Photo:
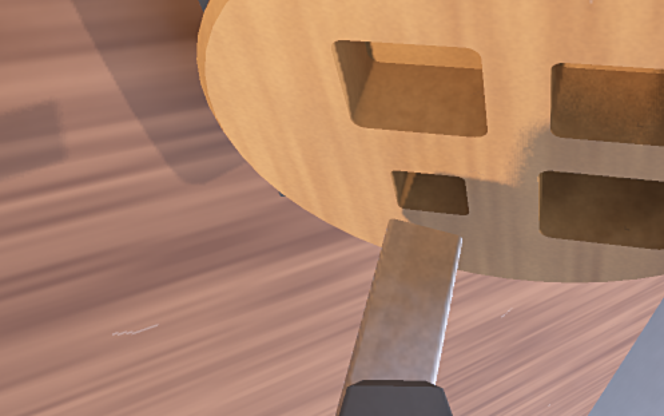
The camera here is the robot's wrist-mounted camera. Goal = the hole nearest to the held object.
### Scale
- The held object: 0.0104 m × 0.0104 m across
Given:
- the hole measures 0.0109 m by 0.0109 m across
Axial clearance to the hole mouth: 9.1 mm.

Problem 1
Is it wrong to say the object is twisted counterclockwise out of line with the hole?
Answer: Yes

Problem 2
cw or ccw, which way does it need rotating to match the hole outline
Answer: ccw

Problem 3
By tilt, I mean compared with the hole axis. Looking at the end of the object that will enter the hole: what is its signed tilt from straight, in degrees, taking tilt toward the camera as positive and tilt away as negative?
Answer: -12°

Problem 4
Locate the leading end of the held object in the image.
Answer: [420, 250]

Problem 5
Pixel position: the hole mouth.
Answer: [430, 193]

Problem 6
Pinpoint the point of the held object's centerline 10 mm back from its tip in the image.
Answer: [406, 310]

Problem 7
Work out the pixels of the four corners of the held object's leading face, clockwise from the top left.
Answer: [389, 217], [463, 236], [451, 281], [380, 263]

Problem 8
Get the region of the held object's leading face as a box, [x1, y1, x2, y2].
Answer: [380, 217, 463, 281]

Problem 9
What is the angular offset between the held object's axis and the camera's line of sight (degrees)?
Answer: 52

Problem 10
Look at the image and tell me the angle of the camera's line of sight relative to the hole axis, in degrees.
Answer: 60

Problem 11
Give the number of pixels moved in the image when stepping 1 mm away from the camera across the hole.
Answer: 3.4

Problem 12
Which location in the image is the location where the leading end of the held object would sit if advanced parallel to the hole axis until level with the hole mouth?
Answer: [431, 193]

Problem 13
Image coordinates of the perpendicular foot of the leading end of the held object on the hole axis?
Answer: [420, 250]

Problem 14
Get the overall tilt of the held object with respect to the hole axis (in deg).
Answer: 12
